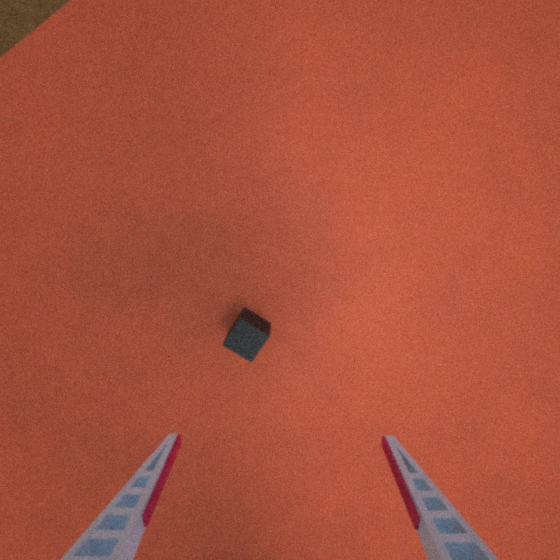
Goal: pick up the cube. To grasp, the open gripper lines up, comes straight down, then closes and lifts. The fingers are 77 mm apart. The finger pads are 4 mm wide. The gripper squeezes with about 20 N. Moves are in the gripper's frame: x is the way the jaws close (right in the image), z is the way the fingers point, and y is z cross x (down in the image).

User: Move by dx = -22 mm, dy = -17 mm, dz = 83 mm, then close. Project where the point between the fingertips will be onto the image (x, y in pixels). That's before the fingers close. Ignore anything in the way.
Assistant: (246, 318)

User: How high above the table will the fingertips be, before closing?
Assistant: 9 mm

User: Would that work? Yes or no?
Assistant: No

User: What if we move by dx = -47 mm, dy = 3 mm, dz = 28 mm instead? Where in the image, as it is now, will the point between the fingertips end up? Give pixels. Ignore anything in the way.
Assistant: (182, 400)

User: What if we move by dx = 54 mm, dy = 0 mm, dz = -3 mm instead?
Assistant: (426, 447)

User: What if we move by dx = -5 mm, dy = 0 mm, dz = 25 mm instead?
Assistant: (269, 399)

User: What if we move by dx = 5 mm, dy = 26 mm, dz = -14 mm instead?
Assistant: (293, 526)
